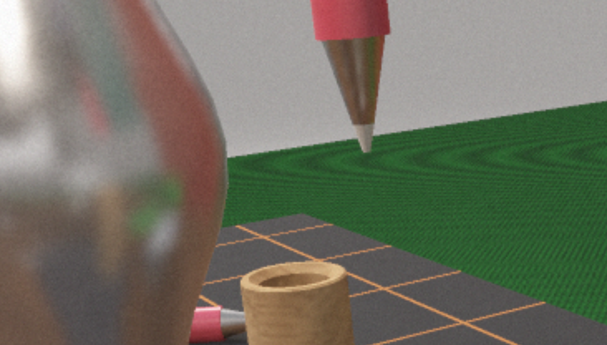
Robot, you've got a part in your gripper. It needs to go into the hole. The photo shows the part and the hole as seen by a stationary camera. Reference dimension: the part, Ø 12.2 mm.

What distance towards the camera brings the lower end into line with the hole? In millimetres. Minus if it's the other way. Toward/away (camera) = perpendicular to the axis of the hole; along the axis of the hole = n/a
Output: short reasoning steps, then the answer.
Lower end at [366, 151], hole at [293, 274]
Gap along the axis ≈ 21.4 mm
Pushed straight in, it lands at [378, 275]
Its miss has a component of 8.7 px towards the camera
Scale that way ≈ 1.49 px/mm
Offset = 8.7 / 1.49 = 5.8 mm
Answer: -5.8
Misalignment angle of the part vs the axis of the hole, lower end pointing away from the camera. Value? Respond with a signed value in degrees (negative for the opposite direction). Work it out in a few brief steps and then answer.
If it were straight, the part would be seen about 81° from end-on
It's seen about 82° from end-on
Its tail end leans 82 - 81 = 1° away from the camera, so its lower end points towards the camera
Answer: -1
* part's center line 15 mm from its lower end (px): [355, 58]
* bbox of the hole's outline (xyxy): [256, 265, 330, 285]
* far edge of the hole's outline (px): [293, 265]
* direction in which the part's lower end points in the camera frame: [0.07, 0.94, 0.34]
